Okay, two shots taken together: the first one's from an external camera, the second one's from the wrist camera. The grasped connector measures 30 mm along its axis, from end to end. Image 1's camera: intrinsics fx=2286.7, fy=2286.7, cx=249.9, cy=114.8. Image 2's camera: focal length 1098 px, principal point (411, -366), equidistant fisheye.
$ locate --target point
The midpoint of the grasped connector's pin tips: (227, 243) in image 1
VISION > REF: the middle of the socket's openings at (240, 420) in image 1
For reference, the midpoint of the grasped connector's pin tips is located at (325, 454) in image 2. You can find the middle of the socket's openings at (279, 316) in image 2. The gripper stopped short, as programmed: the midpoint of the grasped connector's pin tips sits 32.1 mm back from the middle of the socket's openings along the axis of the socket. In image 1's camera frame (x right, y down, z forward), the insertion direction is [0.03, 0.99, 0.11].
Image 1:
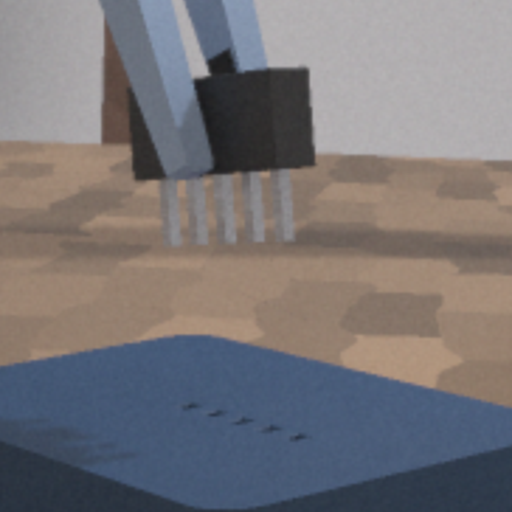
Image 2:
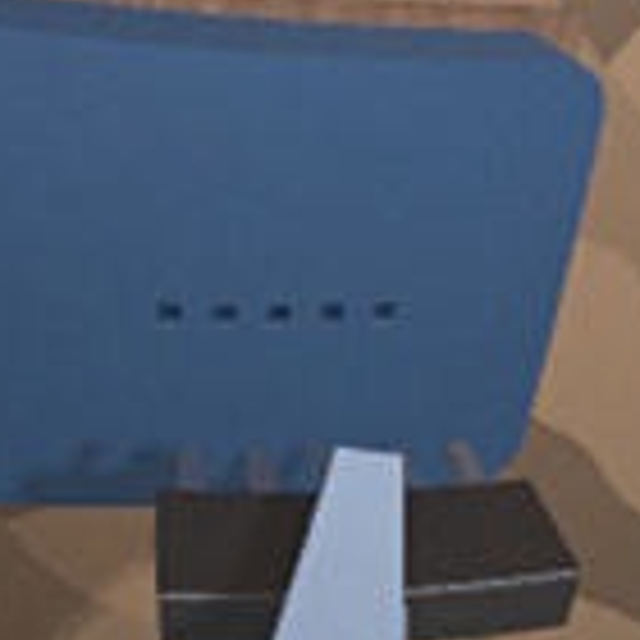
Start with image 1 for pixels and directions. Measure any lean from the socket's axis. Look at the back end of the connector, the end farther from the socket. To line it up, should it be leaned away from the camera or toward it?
Toward it
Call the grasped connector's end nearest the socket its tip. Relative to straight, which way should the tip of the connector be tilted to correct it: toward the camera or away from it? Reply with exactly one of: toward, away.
away
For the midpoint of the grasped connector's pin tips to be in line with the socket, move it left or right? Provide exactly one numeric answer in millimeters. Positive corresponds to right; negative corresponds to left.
1.5
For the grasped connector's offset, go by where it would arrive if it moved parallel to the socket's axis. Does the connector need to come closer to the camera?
Yes.
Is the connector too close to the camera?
No.
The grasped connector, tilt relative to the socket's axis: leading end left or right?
right
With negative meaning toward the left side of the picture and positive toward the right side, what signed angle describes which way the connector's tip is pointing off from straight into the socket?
+3°
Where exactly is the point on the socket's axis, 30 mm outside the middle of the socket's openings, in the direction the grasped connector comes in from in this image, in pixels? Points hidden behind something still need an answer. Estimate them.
(236, 257)
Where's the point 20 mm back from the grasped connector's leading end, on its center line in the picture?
(218, 132)
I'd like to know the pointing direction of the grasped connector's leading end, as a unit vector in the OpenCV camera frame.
[0.07, 1.00, -0.03]
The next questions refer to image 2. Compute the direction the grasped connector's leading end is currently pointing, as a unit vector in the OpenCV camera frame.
[-0.22, 0.07, 0.97]
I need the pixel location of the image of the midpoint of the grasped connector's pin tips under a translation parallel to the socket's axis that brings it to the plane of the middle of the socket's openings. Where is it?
(261, 316)
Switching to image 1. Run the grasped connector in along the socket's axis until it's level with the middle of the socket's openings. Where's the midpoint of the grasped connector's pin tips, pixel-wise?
(231, 418)
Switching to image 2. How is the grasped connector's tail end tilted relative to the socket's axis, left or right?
left
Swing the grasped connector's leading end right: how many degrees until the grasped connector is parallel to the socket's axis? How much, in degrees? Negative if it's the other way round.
-6
